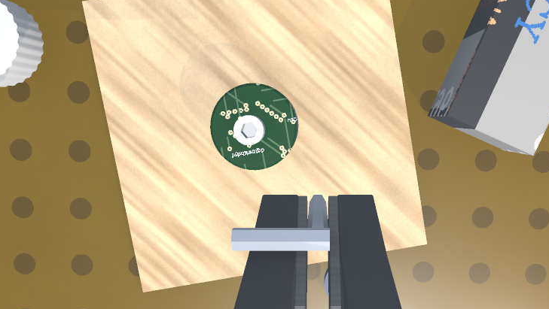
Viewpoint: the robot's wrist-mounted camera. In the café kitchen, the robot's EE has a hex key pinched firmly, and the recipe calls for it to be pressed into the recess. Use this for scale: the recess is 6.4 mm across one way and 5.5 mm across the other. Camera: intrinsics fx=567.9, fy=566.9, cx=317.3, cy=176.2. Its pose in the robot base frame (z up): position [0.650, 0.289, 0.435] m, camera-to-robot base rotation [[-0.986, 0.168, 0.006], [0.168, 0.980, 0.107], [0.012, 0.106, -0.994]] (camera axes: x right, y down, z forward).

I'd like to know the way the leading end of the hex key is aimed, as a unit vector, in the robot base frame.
[-0.01, 0.00, -1.00]
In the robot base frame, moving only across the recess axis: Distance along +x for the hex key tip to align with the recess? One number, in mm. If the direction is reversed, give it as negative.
22
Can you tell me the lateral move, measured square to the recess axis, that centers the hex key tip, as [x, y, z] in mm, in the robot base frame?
[21.8, -28.2, 0.0]
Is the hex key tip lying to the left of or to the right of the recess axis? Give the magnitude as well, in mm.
right, 26 mm
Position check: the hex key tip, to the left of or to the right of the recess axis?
right
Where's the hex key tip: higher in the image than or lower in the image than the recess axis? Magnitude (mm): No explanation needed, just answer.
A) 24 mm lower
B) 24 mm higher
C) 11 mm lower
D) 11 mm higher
A
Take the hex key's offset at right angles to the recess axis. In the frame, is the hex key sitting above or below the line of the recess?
Below
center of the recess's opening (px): [248, 130]
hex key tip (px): [317, 201]
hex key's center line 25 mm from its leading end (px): [317, 214]
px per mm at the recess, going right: 2.6
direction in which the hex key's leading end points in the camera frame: [0.00, -0.11, 0.99]
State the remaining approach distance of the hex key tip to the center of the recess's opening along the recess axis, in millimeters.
Unclear when looking along the axis: probably 13 to 36 mm. A side view would settle it.
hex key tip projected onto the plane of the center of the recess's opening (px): [317, 192]
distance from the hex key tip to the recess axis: 36 mm
